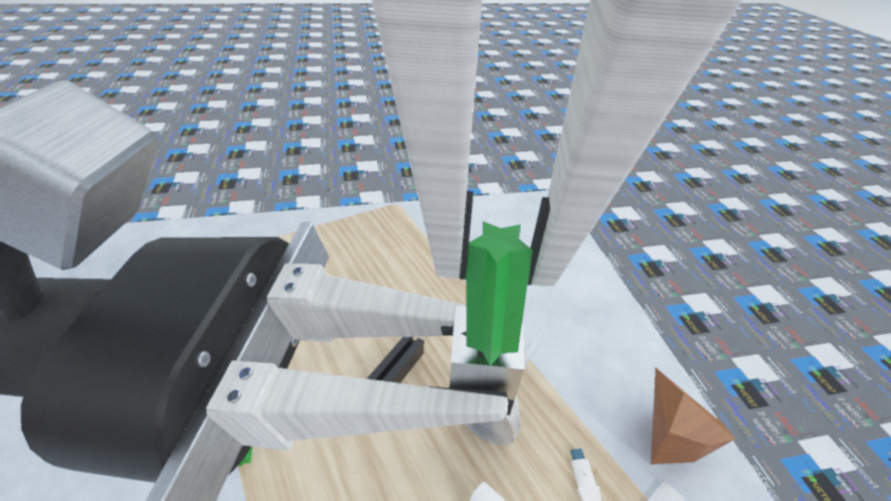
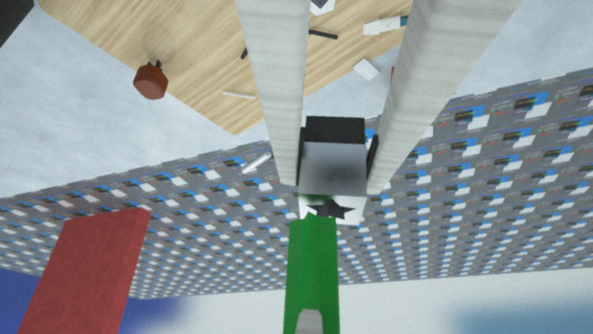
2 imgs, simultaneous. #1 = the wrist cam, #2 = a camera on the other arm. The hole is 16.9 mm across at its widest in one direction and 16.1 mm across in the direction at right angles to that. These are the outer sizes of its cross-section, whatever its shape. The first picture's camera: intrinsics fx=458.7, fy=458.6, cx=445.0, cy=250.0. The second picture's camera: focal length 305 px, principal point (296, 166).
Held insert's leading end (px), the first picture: (492, 342)
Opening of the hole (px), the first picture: (488, 335)
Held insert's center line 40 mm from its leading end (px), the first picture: (499, 242)
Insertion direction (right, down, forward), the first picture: [-0.03, 0.69, 0.72]
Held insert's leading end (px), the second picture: (314, 222)
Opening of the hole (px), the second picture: (330, 210)
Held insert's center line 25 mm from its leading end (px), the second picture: (313, 303)
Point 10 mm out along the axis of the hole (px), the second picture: (329, 239)
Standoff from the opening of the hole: 4.3 mm
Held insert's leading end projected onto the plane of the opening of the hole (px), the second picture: (315, 210)
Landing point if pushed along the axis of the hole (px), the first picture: (491, 350)
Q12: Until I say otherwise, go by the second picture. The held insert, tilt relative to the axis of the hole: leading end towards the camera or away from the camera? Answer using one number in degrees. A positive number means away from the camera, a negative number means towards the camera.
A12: 4
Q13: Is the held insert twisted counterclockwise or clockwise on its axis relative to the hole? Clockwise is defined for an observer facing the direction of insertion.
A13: Counterclockwise
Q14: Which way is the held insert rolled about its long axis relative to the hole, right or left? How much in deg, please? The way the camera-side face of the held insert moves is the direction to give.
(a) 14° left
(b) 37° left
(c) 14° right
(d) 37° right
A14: a
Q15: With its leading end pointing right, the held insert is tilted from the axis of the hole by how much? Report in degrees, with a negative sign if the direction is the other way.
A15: -3
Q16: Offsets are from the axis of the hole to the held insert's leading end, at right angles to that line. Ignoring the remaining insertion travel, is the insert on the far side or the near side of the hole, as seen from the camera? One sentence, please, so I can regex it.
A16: It is on the far side.
